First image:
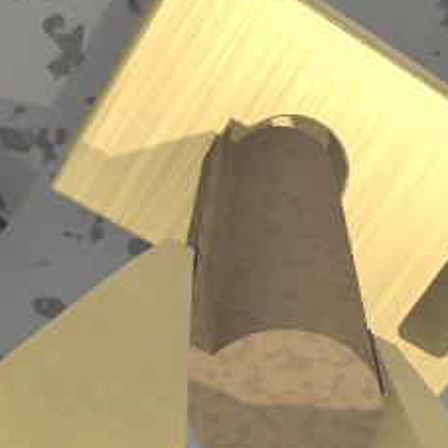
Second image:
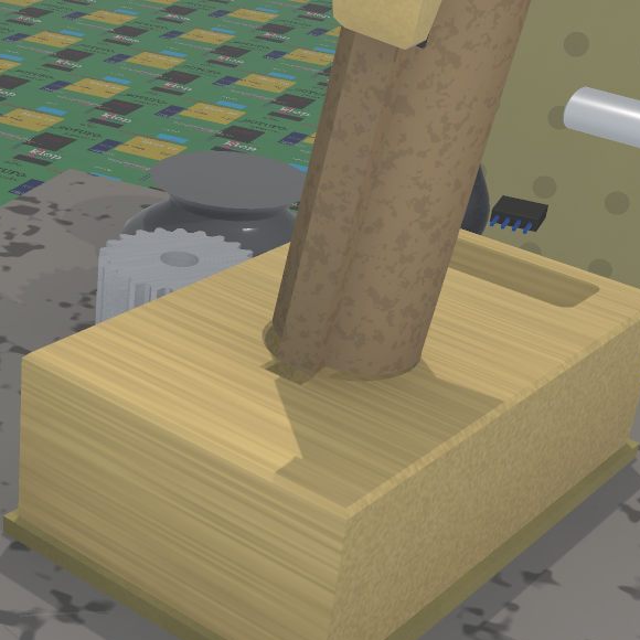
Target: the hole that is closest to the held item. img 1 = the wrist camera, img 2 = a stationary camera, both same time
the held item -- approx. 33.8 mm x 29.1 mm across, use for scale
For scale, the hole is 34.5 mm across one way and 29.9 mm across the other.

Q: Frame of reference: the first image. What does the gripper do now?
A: Tilt the held item's back end 5° right and 4° towards the camera, pivoting on its tip. Turn it 4° clockwise, as seen from its back end. Shift the held item 3.1 mm right. Then guide it straight in.
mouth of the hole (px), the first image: (288, 173)
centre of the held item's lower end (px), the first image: (278, 180)
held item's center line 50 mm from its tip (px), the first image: (281, 279)
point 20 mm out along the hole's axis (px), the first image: (296, 198)
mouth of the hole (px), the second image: (341, 342)
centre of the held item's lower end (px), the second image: (346, 333)
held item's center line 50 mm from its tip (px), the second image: (414, 85)
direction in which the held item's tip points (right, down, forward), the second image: [-0.14, 0.81, 0.56]
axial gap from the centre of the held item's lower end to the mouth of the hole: 3.6 mm
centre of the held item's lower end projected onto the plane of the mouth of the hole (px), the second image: (344, 350)
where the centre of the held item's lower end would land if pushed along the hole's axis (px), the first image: (277, 176)
